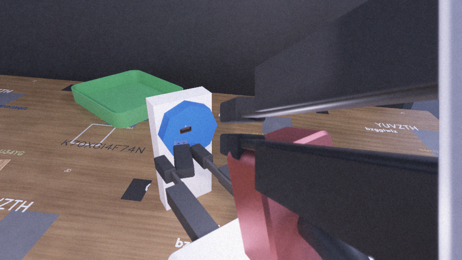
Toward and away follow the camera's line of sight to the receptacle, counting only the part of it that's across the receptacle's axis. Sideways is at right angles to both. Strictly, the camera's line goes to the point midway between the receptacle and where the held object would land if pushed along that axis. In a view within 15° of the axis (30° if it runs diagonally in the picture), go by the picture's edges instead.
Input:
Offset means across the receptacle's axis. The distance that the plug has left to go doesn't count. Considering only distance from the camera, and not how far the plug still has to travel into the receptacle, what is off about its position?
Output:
It is too close to the camera
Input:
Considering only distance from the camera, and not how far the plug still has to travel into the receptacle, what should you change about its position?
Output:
Move it farther from the camera
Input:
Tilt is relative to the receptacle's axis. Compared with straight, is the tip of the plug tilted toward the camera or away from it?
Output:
The tip is tilted 16.4° away from the camera.
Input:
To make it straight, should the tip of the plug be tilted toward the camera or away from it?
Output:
The tip should be tilted 16.4° toward the camera.
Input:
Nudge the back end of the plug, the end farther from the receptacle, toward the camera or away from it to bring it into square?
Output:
Away from it
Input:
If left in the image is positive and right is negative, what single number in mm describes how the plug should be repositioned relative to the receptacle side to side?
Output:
-12 mm
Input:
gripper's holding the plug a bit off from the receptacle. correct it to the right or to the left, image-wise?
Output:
to the right
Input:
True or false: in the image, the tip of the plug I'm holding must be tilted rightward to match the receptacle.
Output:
False
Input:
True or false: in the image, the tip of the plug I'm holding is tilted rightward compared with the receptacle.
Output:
True
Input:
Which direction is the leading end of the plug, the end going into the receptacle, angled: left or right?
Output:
right
